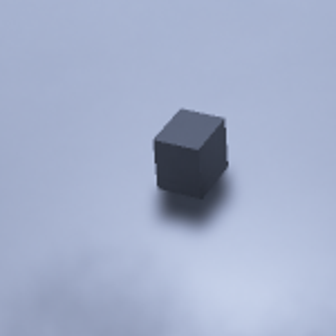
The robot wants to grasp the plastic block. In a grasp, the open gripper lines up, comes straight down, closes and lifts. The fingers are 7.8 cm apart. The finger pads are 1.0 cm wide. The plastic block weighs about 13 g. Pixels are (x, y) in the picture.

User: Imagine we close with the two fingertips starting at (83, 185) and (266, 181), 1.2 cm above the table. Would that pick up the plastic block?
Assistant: No
